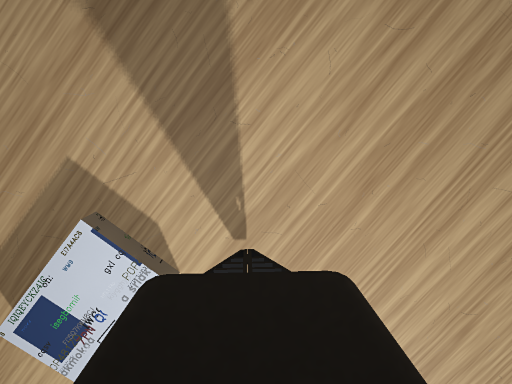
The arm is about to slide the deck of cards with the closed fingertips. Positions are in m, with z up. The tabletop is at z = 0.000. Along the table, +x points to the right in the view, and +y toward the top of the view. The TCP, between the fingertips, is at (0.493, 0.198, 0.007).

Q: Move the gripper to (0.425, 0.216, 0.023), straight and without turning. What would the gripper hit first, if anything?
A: Nothing

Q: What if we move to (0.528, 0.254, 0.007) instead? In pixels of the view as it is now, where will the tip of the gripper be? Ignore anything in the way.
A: (313, 156)

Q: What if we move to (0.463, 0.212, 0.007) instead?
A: (193, 232)
